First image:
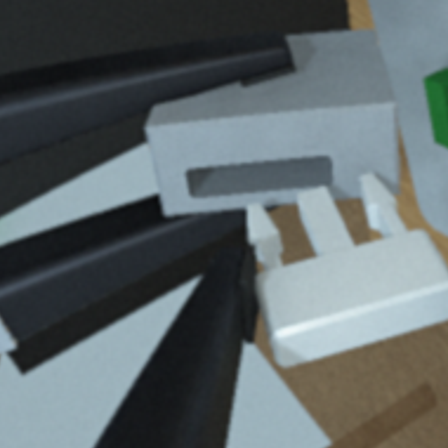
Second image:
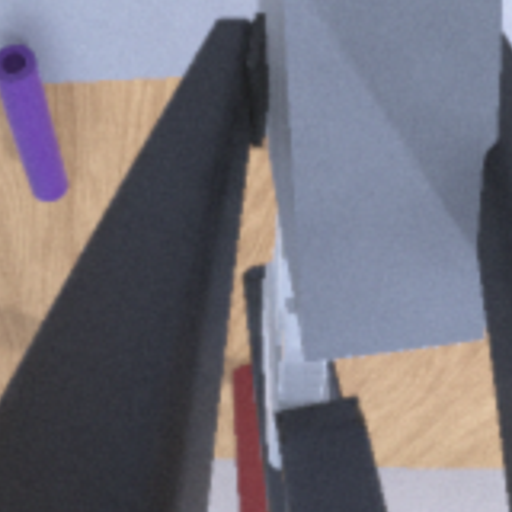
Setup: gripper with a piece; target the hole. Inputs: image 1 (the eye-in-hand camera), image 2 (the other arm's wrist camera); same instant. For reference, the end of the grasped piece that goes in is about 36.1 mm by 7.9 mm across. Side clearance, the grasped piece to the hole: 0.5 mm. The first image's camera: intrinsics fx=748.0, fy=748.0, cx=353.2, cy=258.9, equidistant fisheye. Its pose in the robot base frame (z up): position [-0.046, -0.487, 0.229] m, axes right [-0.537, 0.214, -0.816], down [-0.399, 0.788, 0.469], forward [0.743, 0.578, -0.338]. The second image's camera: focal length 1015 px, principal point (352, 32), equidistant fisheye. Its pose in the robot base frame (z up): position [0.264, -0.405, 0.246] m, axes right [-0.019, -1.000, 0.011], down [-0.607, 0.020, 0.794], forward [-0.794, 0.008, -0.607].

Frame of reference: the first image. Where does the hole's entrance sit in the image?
(259, 177)
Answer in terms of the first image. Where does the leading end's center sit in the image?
(312, 201)
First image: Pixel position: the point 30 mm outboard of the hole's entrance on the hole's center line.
(254, 243)
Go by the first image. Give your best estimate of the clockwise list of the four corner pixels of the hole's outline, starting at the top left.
(184, 169), (331, 154), (333, 185), (190, 199)
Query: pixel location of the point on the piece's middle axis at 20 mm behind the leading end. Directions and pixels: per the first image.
(334, 249)
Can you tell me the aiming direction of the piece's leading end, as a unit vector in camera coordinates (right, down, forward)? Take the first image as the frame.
[-0.29, -0.61, 0.74]
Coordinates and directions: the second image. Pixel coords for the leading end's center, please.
(304, 241)
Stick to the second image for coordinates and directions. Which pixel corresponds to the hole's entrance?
(343, 254)
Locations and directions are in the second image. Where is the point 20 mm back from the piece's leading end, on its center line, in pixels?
(298, 312)
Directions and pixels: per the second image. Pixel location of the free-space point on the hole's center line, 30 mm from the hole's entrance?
(347, 387)
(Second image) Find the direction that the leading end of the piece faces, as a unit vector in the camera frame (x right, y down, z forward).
[0.09, -0.81, -0.57]
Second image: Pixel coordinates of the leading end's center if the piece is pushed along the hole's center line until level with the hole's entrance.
(302, 214)
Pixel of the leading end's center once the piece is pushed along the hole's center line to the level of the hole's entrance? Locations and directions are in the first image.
(312, 190)
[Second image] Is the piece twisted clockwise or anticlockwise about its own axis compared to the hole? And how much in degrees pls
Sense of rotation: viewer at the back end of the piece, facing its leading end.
3° anticlockwise
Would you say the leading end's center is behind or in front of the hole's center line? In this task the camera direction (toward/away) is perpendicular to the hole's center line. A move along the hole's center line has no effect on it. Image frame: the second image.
behind
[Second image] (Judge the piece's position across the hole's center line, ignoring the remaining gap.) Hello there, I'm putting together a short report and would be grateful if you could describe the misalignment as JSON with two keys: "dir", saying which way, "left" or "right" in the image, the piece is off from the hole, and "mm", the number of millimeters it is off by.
{"dir": "left", "mm": 6.5}
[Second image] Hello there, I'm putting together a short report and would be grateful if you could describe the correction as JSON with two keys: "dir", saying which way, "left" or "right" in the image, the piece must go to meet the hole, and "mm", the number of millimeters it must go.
{"dir": "right", "mm": 6.5}
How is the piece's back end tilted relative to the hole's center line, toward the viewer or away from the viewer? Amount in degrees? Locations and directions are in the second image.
12° away
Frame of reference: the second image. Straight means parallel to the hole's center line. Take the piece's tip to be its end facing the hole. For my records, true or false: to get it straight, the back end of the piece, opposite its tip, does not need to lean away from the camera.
True
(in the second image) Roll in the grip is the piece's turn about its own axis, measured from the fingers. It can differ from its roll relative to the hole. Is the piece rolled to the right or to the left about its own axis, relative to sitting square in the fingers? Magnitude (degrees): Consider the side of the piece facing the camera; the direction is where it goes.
6° left
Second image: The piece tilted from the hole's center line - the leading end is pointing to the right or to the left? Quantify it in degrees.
6° right
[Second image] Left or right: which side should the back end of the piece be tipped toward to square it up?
Right
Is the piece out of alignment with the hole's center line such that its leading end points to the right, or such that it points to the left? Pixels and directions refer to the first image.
left
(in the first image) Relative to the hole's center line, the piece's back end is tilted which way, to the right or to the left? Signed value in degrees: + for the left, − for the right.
-13
